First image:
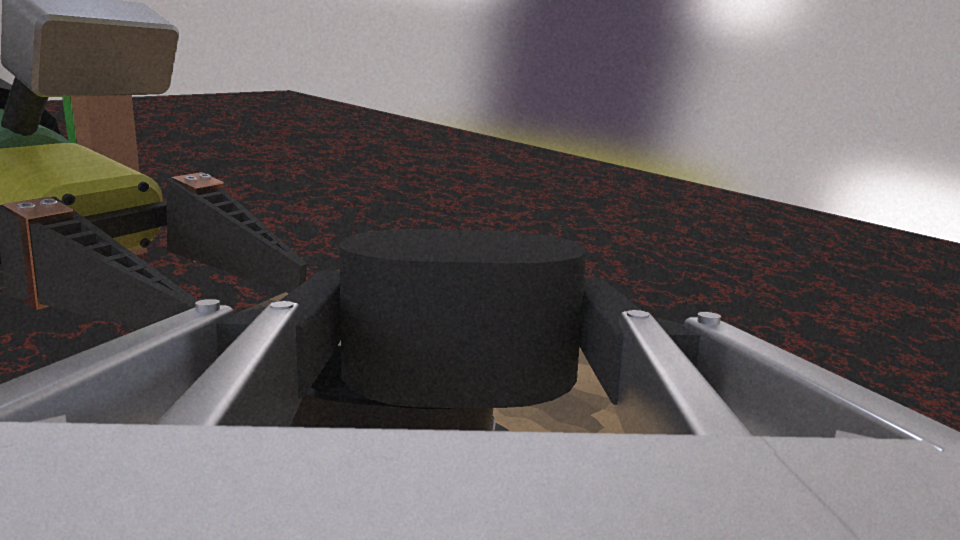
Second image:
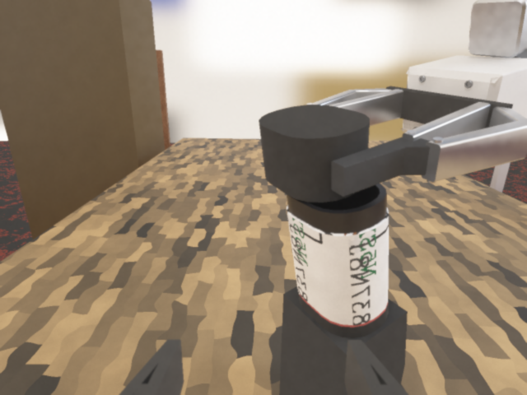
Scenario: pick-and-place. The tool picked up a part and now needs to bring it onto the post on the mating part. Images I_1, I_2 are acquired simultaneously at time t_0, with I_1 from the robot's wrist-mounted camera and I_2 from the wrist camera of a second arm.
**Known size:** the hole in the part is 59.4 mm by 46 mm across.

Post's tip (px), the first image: [393, 371]
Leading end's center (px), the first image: [460, 368]
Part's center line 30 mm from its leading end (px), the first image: [462, 261]
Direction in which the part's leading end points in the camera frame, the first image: [-0.03, 0.98, 0.21]
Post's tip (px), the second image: [333, 189]
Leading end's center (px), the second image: [313, 176]
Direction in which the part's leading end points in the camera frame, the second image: [0.11, 0.87, 0.49]
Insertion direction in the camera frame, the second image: [0.15, 0.89, 0.42]
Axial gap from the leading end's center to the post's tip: 2.8 mm
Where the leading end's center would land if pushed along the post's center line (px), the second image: [313, 180]
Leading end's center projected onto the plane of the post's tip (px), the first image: [458, 377]

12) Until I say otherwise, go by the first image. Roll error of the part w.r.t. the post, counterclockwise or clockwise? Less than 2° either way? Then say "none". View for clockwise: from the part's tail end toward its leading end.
none

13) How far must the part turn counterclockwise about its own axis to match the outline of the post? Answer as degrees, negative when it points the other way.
1

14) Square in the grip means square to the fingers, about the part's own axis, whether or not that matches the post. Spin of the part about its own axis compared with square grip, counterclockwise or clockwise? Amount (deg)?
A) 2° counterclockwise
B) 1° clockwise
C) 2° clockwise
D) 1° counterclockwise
A
